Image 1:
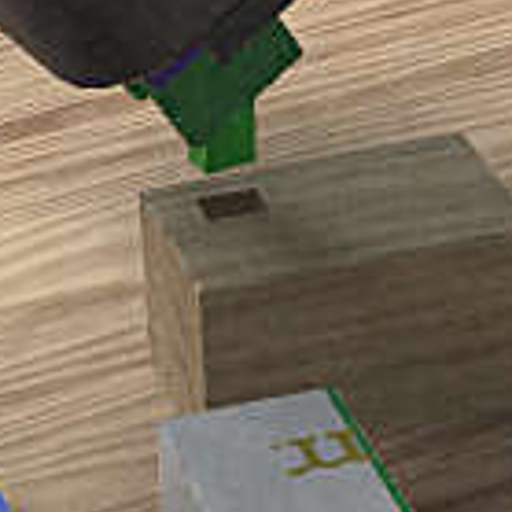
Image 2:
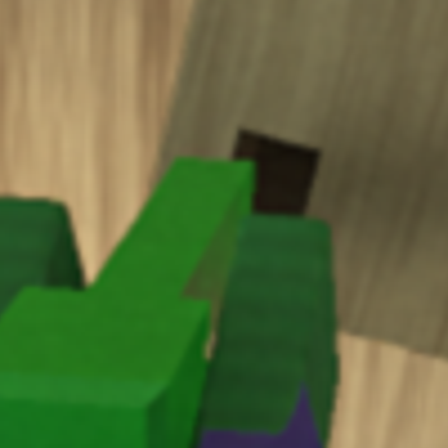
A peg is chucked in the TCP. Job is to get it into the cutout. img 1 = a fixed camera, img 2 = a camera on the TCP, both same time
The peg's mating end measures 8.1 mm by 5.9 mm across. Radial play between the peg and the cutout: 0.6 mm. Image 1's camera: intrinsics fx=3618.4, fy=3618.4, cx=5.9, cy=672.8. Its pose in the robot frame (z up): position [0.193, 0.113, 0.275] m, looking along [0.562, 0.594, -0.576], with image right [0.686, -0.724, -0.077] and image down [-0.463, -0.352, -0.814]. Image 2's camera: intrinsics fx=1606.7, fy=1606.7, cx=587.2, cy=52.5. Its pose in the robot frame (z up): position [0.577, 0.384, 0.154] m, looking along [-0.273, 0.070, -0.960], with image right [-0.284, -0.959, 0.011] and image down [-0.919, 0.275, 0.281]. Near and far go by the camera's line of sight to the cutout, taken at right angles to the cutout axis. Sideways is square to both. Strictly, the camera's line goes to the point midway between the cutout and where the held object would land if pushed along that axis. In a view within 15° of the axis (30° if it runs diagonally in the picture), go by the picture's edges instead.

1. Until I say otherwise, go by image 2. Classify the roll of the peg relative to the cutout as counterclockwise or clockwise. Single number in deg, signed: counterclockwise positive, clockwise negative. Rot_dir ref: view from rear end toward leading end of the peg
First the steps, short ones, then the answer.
Across its leading end, its midline runs from (176, 204) to (251, 209)
Matched to the cutout, that would run from (177, 197) to (250, 216)
So it's rolled about 12° counterclockwise
Final answer: 12
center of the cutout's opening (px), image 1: (232, 204)
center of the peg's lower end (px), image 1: (222, 159)
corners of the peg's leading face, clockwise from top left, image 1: (187, 159), (237, 144), (257, 160), (206, 175)
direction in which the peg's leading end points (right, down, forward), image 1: [0.08, 0.81, 0.58]
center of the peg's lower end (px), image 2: (213, 206)
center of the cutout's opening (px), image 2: (267, 189)
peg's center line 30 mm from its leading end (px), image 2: (109, 389)
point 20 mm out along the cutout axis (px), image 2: (216, 291)
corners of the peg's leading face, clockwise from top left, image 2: (176, 156), (252, 161), (250, 256), (175, 251)
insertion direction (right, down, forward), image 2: [-0.01, -0.28, 0.96]
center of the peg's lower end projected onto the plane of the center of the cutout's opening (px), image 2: (228, 181)
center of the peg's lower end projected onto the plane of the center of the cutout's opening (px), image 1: (223, 194)
